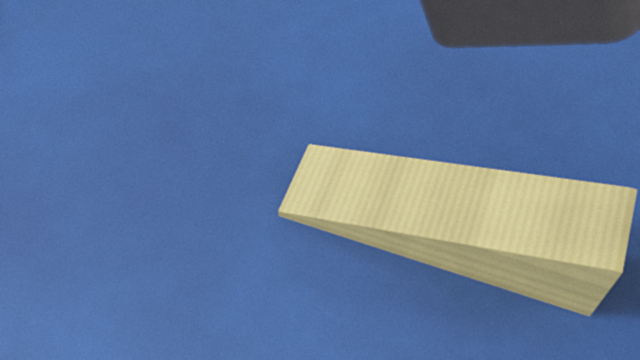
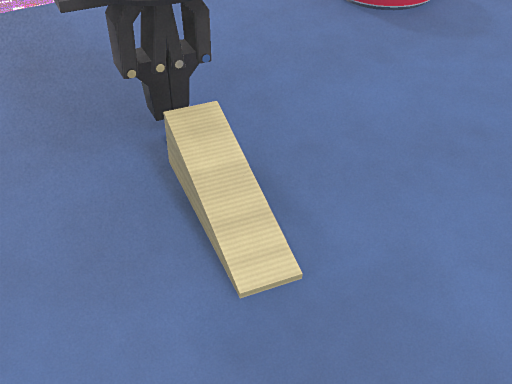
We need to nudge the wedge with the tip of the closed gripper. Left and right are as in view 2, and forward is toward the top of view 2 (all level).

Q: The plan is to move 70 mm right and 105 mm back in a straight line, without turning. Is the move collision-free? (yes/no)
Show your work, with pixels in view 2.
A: Path of the gripper's tip: [167, 109] to [302, 238]
Height above the table: 10 mm to 10 mm
After 24 mm, a finger hits the wedge at [163, 112].
Answer: no
